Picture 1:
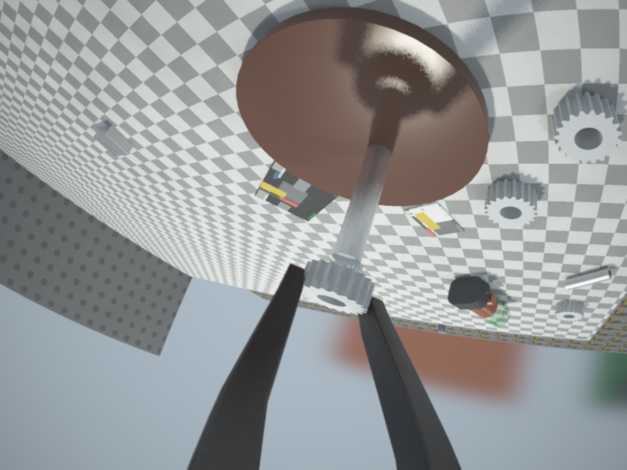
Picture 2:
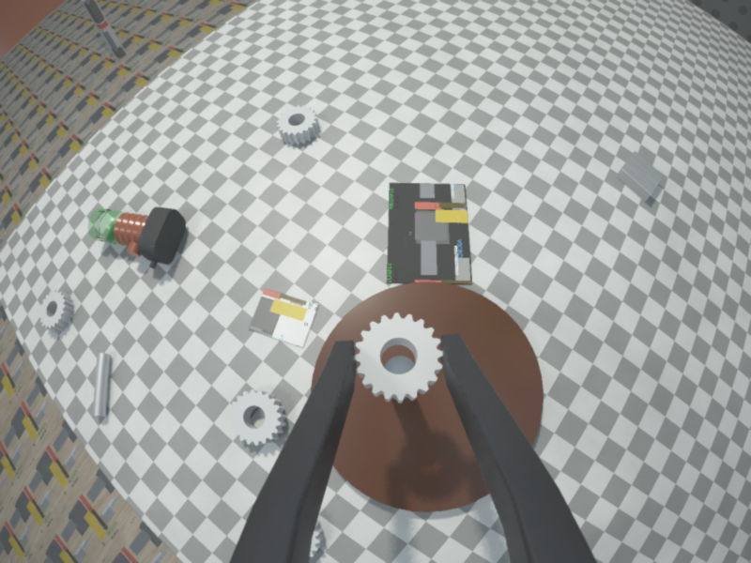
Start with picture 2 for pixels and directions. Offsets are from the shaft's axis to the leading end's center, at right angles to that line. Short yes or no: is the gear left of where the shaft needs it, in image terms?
Yes

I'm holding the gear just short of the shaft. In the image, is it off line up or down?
up
